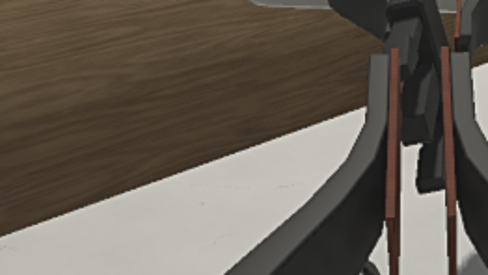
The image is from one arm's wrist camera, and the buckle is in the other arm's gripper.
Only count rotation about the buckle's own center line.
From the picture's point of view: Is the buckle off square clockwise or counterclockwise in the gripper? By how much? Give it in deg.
Counterclockwise, 17°
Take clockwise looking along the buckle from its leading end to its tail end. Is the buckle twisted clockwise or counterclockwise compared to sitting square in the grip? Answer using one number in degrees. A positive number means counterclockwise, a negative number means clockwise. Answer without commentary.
+17
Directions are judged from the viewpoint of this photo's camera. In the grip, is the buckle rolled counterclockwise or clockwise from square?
Counterclockwise
